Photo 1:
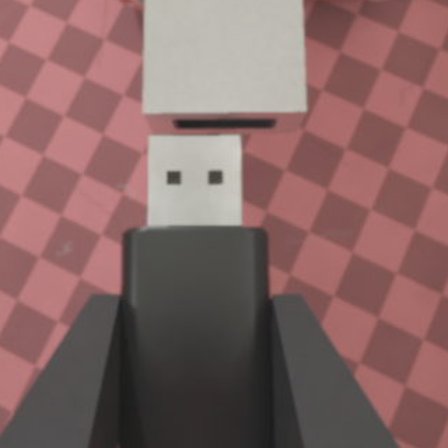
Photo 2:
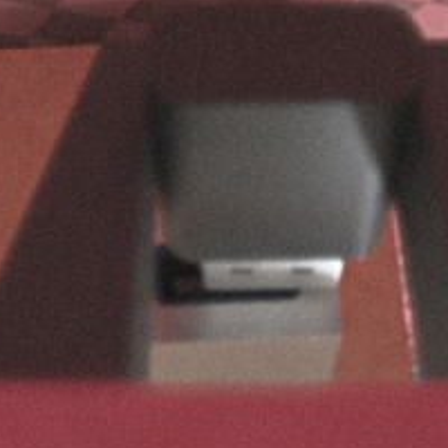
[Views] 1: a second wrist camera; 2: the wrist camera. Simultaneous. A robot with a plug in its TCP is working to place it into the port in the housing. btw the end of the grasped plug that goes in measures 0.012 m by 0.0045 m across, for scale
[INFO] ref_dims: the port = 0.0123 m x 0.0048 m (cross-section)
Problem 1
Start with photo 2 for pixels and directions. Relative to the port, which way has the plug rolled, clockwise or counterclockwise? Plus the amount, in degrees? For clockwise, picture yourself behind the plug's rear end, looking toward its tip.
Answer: clockwise, 3°

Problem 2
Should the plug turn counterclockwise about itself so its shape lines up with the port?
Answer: yes

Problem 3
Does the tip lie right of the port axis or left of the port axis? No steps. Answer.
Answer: right

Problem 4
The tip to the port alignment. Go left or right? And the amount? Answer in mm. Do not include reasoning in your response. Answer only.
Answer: left, 4.0 mm

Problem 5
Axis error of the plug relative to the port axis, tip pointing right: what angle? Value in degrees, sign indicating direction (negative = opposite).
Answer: 0
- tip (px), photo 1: [194, 137]
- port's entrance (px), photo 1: [224, 123]
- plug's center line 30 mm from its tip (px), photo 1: [196, 377]
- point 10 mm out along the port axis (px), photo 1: [225, 199]
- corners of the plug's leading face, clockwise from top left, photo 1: [147, 134], [240, 133], [238, 140], [150, 141]
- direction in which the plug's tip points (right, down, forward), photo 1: [-0.01, -0.98, 0.22]
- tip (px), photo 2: [270, 264]
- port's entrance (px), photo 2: [226, 271]
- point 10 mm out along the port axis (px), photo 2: [226, 236]
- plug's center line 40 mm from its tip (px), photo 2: [281, 86]
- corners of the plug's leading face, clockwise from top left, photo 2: [204, 241], [334, 240], [337, 288], [204, 289]
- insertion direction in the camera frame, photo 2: [0.02, 0.49, 0.87]
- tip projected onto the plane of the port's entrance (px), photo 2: [269, 270]
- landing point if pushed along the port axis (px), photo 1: [194, 123]

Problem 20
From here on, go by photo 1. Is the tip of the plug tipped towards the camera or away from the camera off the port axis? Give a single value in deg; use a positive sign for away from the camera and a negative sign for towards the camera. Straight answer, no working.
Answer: 0

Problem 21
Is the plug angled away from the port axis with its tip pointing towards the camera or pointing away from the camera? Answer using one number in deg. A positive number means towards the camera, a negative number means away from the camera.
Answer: 0
